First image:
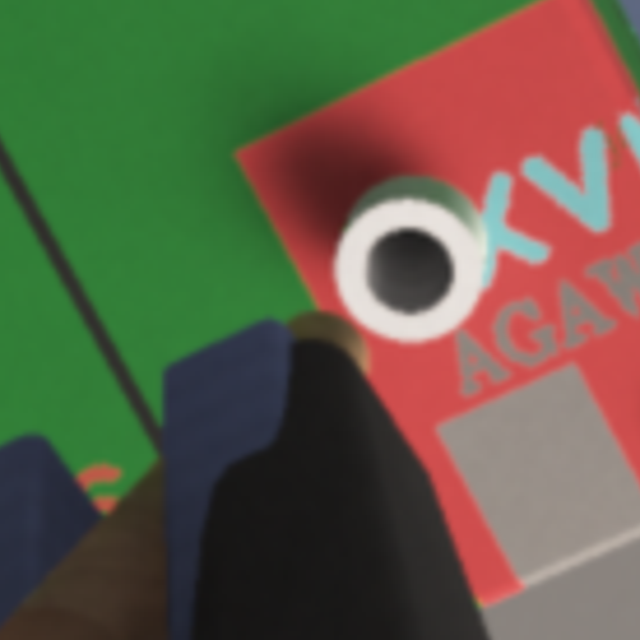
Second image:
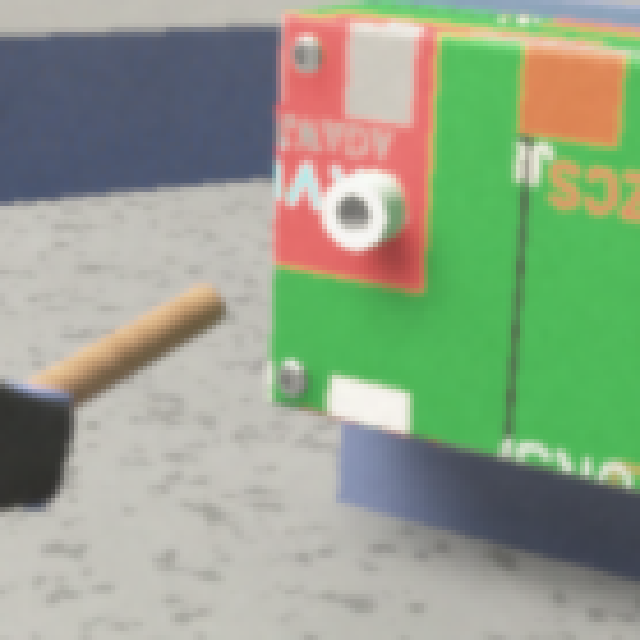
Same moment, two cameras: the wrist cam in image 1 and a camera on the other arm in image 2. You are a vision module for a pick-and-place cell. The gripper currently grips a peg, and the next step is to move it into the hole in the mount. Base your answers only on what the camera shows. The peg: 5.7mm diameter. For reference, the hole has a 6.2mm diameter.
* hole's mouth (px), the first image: (409, 271)
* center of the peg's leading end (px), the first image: (319, 359)
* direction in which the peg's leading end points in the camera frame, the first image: [0.22, -0.09, 0.97]
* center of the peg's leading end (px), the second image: (207, 305)
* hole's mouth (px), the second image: (353, 214)
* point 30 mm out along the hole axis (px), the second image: (235, 254)
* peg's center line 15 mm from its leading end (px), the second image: (134, 347)
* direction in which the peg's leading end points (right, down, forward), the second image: [0.51, -0.30, 0.81]
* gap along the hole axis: 36 mm
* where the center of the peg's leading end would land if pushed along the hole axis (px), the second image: (351, 252)
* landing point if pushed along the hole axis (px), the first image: (370, 198)
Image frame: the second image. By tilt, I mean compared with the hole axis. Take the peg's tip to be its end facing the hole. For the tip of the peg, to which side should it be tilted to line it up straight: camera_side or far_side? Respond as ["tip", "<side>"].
["tip", "far_side"]
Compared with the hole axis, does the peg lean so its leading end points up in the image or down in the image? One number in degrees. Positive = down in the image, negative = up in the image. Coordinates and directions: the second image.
-6.6
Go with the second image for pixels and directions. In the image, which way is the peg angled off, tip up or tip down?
Tip up
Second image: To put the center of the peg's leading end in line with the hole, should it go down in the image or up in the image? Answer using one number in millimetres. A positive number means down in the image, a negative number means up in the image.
-5
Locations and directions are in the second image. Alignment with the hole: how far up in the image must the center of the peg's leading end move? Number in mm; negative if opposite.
5
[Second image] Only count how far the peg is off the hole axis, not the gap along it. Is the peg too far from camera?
Yes
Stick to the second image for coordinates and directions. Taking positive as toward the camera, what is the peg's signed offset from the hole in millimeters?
-3 mm
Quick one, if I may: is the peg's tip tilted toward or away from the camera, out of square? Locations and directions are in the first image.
Away
